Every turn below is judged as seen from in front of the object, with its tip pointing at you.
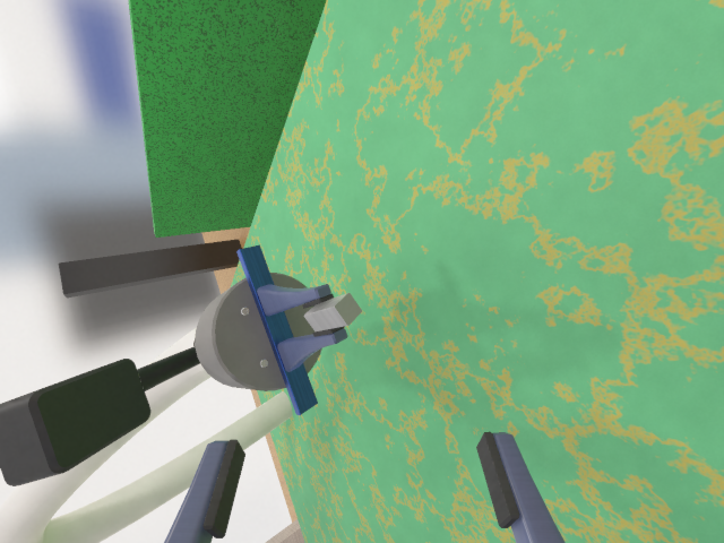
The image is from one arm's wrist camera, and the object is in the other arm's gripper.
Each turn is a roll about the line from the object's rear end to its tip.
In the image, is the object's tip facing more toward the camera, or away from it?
toward

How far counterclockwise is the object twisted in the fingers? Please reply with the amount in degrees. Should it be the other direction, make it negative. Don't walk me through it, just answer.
17

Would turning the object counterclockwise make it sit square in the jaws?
no
